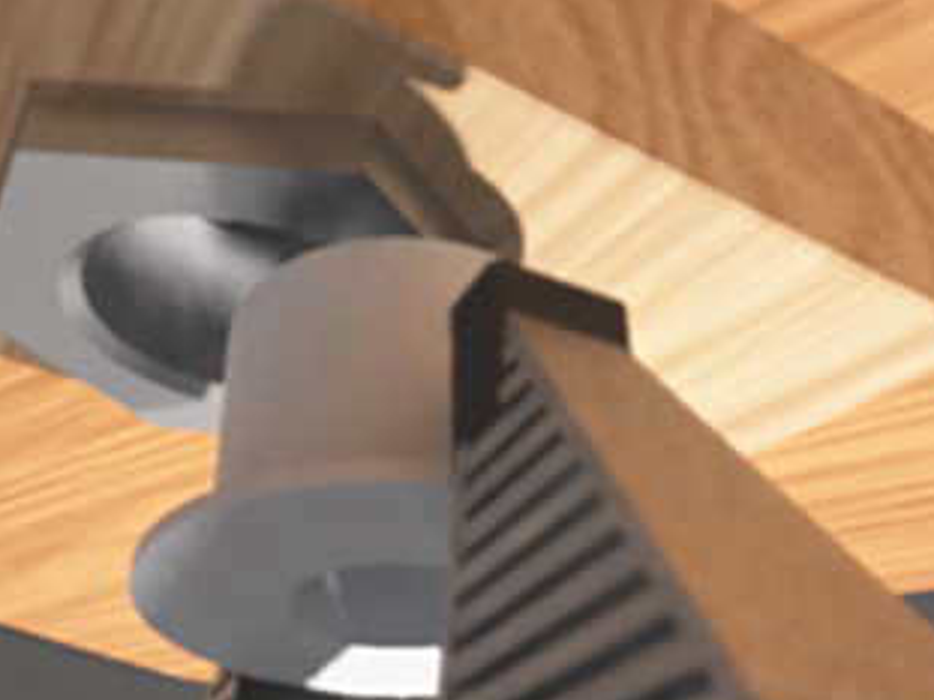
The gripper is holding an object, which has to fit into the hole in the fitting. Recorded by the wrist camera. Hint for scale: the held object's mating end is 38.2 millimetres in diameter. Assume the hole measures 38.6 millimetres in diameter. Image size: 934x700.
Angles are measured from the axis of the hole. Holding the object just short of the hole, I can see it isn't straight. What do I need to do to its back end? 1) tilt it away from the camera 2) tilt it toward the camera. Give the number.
1

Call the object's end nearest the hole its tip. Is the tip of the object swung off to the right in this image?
No.

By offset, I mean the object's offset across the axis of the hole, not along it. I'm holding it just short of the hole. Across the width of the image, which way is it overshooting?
To the right.

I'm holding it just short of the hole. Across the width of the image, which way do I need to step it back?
To the left.

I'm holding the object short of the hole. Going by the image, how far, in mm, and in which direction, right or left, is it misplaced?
18.9 mm, right

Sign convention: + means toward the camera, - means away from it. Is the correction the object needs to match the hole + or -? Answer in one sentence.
The correction is -.
